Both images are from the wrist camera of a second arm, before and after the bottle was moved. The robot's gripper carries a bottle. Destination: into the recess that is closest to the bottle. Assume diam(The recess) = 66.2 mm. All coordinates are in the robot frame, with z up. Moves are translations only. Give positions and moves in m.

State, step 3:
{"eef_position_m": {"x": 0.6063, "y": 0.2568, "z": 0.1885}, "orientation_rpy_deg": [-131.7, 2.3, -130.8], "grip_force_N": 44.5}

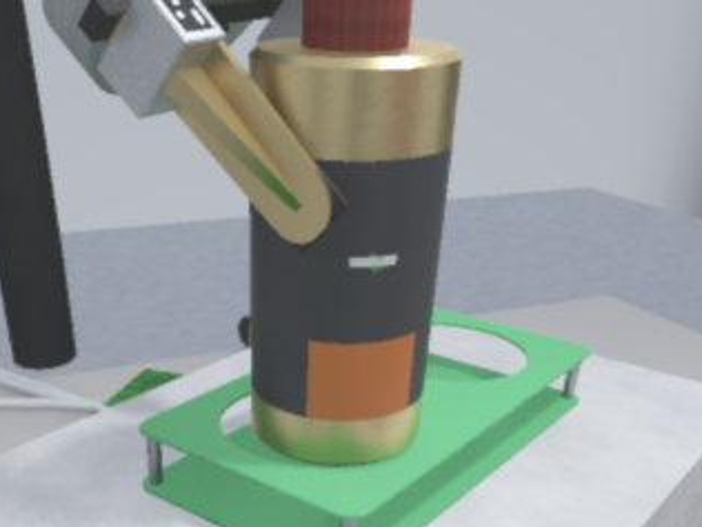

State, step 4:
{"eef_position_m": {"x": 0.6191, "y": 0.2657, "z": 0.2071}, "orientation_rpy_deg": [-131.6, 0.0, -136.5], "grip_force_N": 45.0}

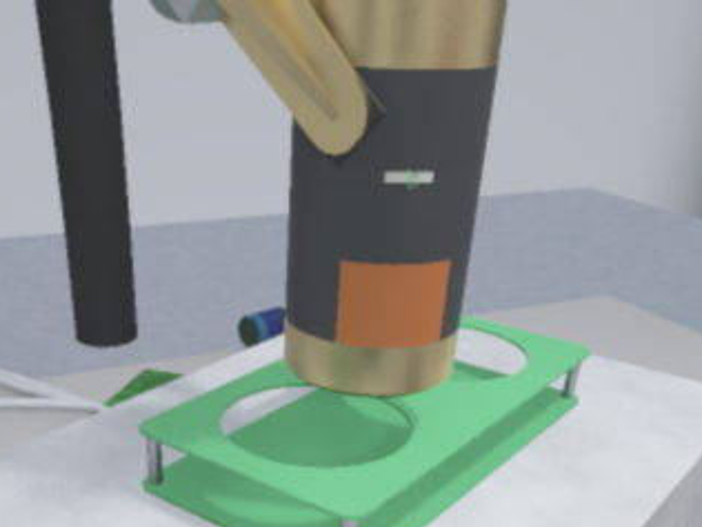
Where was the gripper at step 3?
{"x": 0.6063, "y": 0.2568, "z": 0.1885}

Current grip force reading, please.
45.0 N
